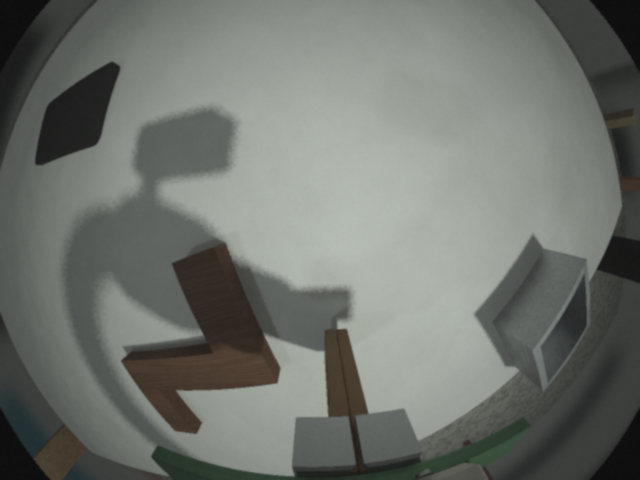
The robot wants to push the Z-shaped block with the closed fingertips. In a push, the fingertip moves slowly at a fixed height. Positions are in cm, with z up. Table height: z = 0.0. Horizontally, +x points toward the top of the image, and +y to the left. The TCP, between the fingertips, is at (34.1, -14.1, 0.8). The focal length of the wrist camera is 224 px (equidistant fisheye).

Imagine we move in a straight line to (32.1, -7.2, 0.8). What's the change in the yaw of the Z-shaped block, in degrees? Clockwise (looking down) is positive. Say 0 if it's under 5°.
0
